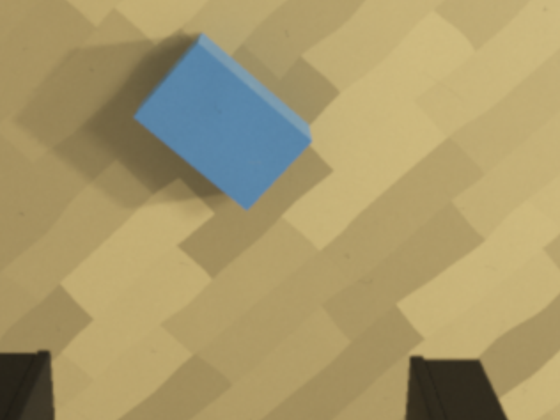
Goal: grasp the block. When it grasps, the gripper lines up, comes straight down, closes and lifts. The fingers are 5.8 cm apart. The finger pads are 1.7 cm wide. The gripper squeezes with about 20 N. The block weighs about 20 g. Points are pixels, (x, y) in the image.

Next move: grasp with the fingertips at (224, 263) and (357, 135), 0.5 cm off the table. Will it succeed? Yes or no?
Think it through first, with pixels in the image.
Way in: clear.
Between the pads: nothing. They close 0.2 cm to the side of it.
Answer: No
